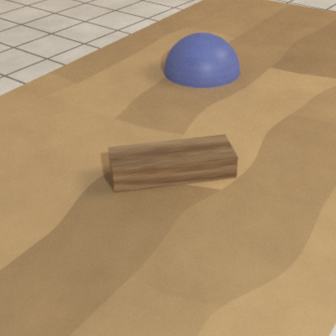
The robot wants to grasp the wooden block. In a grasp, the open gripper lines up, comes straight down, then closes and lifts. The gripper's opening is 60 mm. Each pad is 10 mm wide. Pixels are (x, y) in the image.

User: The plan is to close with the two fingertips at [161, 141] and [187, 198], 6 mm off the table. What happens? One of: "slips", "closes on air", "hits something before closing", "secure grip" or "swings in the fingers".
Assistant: secure grip
